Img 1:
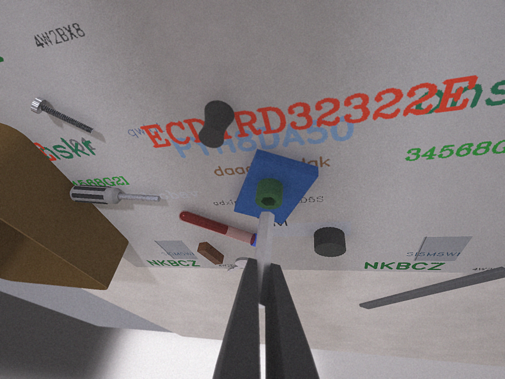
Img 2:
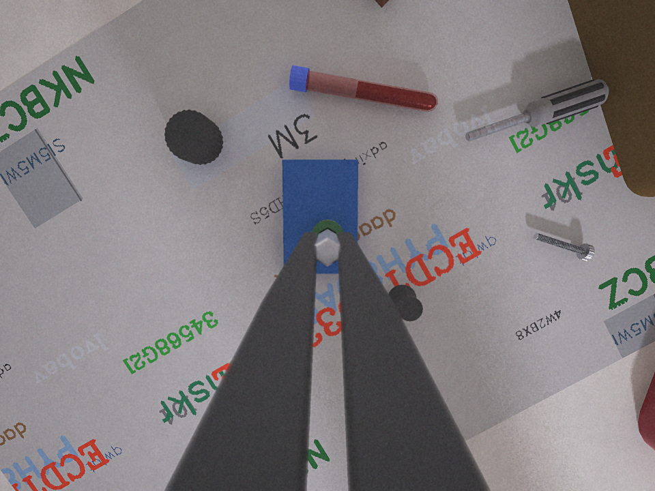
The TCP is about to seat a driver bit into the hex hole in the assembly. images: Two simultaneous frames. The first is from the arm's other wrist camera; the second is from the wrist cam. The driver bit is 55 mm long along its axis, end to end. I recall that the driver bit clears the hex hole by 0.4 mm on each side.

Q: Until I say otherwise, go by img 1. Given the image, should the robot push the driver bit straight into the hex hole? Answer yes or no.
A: Yes. It's lined up and straight, so push it straight in.

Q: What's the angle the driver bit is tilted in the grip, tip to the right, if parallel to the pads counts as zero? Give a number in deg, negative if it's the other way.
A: 0
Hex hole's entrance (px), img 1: (268, 201)
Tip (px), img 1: (267, 214)
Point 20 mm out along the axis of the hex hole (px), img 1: (265, 228)
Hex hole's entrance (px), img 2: (327, 237)
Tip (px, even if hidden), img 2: (327, 238)
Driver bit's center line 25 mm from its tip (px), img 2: (327, 243)
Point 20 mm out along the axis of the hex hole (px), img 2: (327, 240)
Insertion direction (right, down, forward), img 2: [0.01, -0.10, 0.99]
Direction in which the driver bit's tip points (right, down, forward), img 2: [0.00, -0.10, 0.99]
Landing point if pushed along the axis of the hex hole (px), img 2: (327, 237)
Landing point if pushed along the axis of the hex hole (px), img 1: (268, 201)
